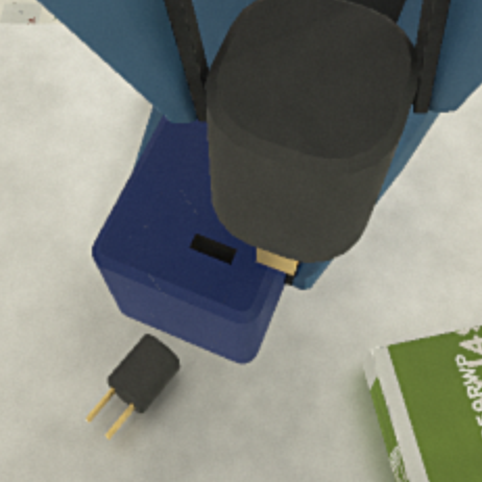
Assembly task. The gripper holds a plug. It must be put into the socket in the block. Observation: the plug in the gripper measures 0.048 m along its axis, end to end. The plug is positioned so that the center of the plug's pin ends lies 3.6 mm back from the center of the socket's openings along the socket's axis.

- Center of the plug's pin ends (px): (289, 229)
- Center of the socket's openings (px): (228, 215)
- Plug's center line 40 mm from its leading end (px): (309, 104)
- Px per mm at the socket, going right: 5.9
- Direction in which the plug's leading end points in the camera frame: [-0.04, 0.53, 0.85]
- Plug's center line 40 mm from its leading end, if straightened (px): (306, 111)
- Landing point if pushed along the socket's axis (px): (288, 237)
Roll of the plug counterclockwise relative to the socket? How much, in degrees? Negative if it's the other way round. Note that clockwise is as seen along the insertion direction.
+1.3
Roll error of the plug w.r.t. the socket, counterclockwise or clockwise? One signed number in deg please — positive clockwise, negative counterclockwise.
-1.3
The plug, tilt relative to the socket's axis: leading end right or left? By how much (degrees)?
Left, 0.4°
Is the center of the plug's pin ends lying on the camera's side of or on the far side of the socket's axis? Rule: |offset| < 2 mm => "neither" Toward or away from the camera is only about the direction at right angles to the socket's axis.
Camera's side
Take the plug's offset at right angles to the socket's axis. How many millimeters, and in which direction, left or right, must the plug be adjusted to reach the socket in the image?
10.3 mm, left
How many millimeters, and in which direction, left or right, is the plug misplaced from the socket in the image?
10.3 mm, right
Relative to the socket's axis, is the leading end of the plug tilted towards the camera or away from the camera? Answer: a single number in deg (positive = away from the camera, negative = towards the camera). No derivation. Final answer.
-1.4
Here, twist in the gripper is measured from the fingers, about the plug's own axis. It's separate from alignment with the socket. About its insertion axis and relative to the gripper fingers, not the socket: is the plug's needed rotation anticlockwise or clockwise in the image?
anticlockwise
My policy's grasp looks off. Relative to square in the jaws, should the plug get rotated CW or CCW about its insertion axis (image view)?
CCW
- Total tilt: 1.5°
